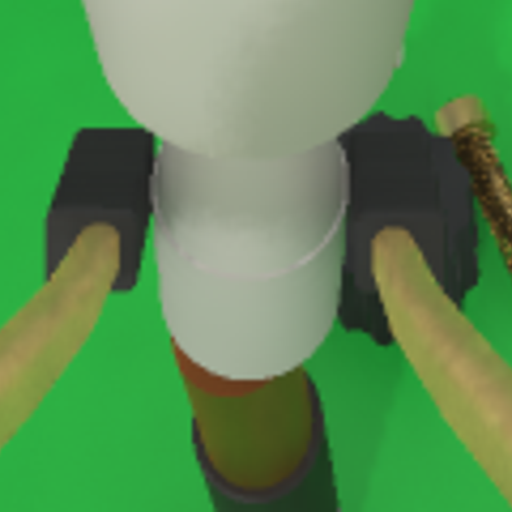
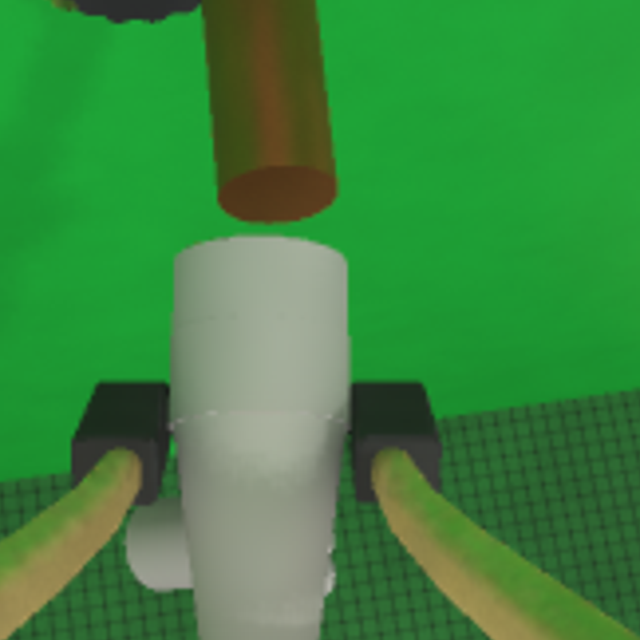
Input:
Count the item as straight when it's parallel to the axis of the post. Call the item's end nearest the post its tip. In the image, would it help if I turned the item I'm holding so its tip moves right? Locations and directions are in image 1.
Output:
Yes

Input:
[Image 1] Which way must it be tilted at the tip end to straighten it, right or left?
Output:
right

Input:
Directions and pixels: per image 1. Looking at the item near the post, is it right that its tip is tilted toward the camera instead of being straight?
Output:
Yes

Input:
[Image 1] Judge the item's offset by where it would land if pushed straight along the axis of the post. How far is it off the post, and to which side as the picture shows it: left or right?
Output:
3.4 mm to the right

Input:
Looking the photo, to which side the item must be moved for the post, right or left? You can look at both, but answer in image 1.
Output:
Left
